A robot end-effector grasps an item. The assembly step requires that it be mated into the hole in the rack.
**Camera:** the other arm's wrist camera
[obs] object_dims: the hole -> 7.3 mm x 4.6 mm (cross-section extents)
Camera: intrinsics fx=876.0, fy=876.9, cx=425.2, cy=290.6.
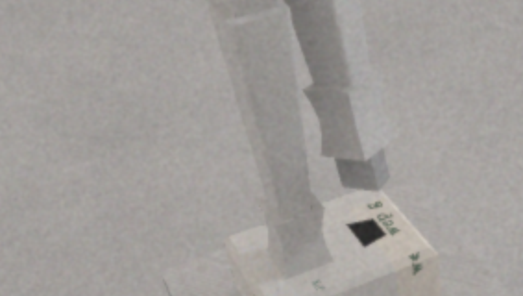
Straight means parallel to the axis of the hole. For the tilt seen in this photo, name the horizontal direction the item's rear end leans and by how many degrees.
Left, 6°
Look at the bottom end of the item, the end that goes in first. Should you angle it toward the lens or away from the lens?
away
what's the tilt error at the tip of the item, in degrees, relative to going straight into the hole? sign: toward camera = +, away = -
+10°
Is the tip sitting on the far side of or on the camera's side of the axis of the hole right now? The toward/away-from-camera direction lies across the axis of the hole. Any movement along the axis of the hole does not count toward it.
camera's side
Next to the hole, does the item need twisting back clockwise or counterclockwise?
clockwise
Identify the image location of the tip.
(368, 183)
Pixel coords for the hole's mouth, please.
(367, 231)
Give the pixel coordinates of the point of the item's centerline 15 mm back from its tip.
(345, 89)
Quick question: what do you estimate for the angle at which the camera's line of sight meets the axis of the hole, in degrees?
53
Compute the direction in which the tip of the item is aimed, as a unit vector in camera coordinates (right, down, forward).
[0.19, 0.82, 0.53]
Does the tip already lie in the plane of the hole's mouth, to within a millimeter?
no
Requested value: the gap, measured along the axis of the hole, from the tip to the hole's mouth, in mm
11.7
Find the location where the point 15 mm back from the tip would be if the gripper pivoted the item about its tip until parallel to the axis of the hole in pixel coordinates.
(357, 95)
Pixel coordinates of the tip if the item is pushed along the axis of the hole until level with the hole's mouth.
(376, 243)
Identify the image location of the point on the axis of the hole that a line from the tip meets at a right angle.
(359, 171)
